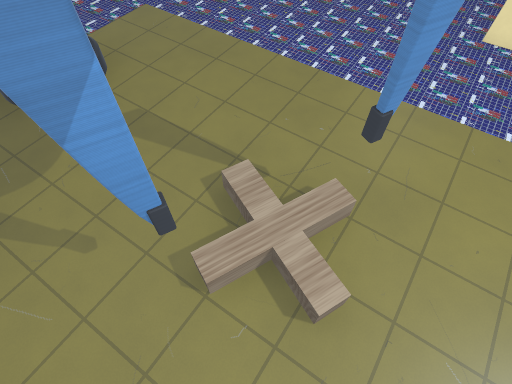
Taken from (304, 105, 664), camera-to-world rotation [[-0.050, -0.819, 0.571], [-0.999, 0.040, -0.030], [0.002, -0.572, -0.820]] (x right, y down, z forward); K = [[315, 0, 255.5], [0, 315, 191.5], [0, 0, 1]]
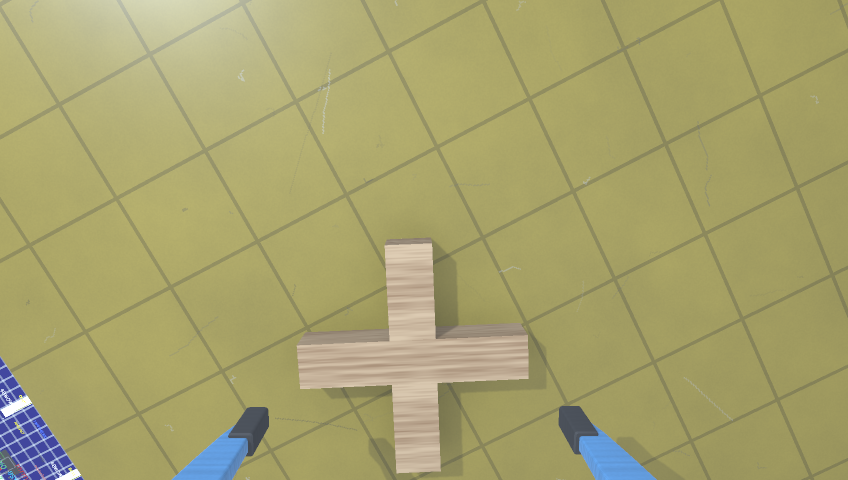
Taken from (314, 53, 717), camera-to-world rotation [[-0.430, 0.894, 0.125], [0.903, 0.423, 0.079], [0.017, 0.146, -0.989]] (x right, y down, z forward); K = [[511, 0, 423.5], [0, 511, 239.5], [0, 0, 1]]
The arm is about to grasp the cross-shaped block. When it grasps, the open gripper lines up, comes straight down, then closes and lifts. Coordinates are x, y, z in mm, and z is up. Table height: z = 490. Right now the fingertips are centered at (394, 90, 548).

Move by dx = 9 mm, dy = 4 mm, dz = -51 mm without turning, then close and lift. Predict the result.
It's held firmly, and lifts cleanly.

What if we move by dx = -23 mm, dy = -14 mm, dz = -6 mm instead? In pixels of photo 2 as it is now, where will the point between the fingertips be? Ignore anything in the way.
(408, 337)

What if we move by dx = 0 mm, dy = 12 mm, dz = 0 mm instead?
(444, 429)

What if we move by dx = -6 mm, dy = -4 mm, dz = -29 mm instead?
(413, 364)

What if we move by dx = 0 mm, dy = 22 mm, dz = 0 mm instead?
(469, 440)

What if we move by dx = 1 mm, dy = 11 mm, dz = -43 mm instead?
(435, 380)

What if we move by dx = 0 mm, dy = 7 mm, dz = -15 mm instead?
(430, 404)
